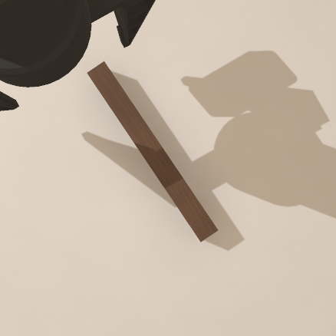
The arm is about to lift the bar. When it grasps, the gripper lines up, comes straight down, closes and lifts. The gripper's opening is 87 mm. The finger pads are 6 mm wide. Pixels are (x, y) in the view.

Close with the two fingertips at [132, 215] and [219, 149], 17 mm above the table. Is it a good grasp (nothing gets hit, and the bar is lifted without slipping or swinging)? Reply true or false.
true
